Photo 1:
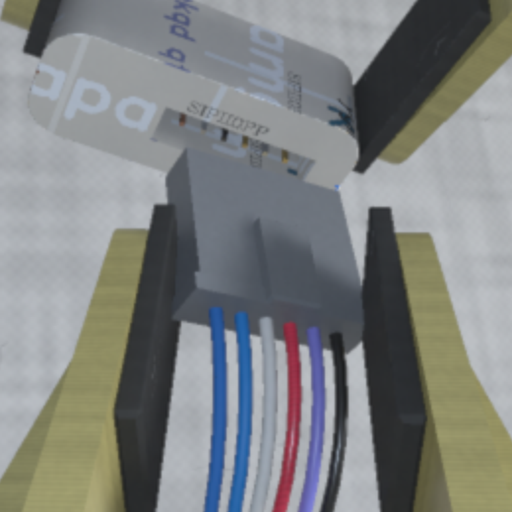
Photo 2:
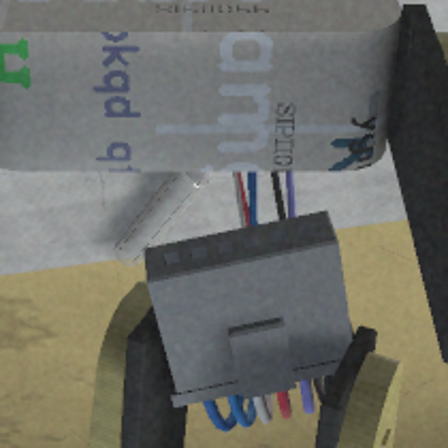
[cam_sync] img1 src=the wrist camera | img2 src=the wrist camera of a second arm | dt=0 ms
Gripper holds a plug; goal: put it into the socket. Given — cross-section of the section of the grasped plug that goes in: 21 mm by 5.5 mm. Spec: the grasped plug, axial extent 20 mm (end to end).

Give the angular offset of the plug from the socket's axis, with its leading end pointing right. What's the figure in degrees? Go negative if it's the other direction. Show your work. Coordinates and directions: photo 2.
Leading end at [238, 244]
10 mm back along its center line: [252, 309]
If it were straight, that would be at [236, 313]
The difference has a component of 15.7 px right
At about 8.8 px/mm, that's 15.7 / 8.8 = 1.8 mm
Its tail end leans asin(1.8 / 10) = 10° that way, so its leading end points left
Final answer: -10

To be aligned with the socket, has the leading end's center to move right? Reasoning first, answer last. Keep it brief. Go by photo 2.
Leading end at [238, 244], socket at [234, 121]
Gap along the axis ≈ 12.0 mm
Pushed straight in, it lands at [241, 153]
Its miss has a component of 8.7 px right
Scale that way ≈ 9.43 px/mm
Offset = 8.7 / 9.43 = 0.9 mm
Final answer: No

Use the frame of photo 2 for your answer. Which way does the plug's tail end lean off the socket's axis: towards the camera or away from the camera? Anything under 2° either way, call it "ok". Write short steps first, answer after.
Leading end at [238, 244]
10 mm back along its center line: [252, 309]
If it were straight, that would be at [236, 313]
The difference has a component of 3.6 px away from the camera
At about 6.24 px/mm, that's 3.6 / 6.24 = 0.6 mm
Its tail end leans asin(0.6 / 10) = 3° that way, so its leading end points towards the camera
Final answer: Away

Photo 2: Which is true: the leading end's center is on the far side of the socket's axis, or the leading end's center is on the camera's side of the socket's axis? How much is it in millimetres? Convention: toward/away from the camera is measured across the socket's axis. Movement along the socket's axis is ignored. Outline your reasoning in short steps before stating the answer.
Photo 2: leading end at [238, 244], socket at [234, 121]
Photo 1: leading end at [254, 182], socket at [234, 150]
Let g be the gap along the axis, d the offset away from photo 2's camera, and s the offset to the right in photo 2
s ≈ 0.9 mm
In photo 2 it looks 13.3 mm out along the axis: 0.84 g - 0.55 d = 13.3
In photo 1 it looks 3.7 mm out along the axis: 0.65 g + 0.73 d + 0.22 s = 3.7
Solving: g = 12.0 mm, d = -5.9 mm
Final answer: Camera's side, 5.9 mm

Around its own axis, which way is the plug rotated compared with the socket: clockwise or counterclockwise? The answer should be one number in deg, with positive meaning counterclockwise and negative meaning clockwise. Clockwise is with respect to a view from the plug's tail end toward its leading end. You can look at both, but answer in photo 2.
-5

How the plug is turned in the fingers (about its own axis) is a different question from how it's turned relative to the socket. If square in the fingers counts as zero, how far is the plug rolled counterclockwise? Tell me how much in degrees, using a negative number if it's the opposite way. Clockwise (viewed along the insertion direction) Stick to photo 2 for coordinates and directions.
-30

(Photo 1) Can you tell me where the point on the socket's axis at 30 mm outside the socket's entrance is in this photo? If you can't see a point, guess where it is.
[224, 328]

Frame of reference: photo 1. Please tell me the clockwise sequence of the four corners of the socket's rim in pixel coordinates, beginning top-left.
[166, 107], [316, 161], [297, 190], [150, 139]

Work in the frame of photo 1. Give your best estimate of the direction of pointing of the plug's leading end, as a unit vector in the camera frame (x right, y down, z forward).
[-0.12, -0.78, 0.61]

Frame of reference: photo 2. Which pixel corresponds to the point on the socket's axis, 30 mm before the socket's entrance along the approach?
[228, 327]

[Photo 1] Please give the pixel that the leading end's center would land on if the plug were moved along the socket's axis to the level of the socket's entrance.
[256, 119]

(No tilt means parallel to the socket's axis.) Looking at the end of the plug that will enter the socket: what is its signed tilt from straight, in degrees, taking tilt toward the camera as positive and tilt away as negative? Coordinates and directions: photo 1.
6°

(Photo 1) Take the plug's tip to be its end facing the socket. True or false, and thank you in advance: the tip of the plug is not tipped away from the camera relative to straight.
True

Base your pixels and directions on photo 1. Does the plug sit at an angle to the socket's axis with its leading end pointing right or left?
Left

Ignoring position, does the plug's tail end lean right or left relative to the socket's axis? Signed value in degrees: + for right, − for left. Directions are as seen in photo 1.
9
